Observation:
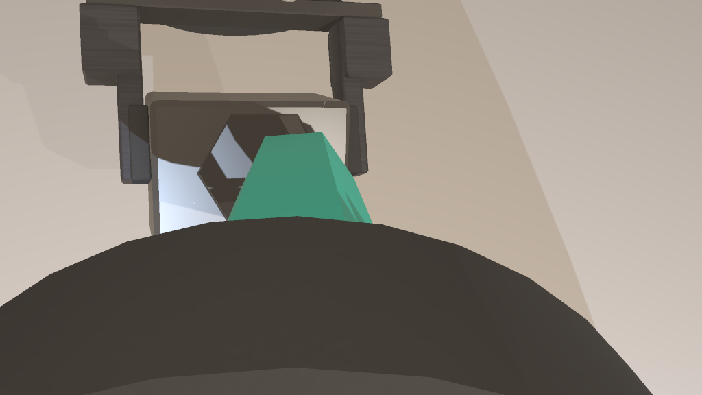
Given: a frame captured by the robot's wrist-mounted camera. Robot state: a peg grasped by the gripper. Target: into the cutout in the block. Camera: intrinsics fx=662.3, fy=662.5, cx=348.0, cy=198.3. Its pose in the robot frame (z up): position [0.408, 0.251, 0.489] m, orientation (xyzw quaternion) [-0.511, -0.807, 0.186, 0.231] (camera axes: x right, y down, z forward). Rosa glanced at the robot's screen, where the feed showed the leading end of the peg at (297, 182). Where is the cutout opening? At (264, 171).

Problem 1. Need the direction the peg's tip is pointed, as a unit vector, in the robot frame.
[-0.68, -0.22, -0.70]
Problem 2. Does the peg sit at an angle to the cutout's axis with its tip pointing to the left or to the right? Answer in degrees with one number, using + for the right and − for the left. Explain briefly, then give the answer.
Tip at (297, 182)
30 mm back along its center line: (297, 201)
If it were straight, that would be at (321, 201)
The difference has a component of 23.2 px to the left
At about 3.02 px/mm, that's 23.2 / 3.02 = 7.7 mm
Its tail end leans asin(7.7 / 30) = 15° that way, so its tip points to the right
Answer: 15
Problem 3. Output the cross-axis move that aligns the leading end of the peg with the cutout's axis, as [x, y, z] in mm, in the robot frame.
[4.3, -10.3, 3.2]
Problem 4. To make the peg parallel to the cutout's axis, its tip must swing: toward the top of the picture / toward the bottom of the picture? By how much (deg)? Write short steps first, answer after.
Tip at (297, 182)
30 mm back along its center line: (297, 201)
If it were straight, that would be at (321, 201)
The difference has a component of 1.7 px toward the top of the picture
At about 3.03 px/mm, that's 1.7 / 3.03 = 0.6 mm
Its tail end leans asin(0.6 / 30) = 1° that way, so its tip points toward the bottom of the picture
Answer: 1 degree up
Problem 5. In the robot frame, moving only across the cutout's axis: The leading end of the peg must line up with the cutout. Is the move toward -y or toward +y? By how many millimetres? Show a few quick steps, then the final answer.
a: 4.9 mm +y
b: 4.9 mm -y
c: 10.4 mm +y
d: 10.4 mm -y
Move to the right ≈ -11.0 mm, along [-0.59, 0.81, -0.05]
Move toward the bottom of the picture ≈ -3.8 mm, along [0.58, 0.38, -0.72]
y: -11.0 × 0.81 + -3.8 × 0.38 = -10.4 mm
Answer: d
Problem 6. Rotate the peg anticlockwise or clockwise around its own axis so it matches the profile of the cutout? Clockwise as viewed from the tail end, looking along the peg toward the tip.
Clockwise
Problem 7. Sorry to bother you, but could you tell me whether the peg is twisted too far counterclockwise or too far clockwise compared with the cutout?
Counterclockwise
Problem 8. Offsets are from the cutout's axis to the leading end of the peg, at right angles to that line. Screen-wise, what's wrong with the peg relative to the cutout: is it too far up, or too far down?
It's too far down on the screen.
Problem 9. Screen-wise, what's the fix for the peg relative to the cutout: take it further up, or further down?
Take it further up on the screen.
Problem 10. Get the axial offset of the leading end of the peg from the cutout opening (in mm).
5.3
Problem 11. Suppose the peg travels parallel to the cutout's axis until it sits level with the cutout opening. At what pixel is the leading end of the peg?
(294, 179)
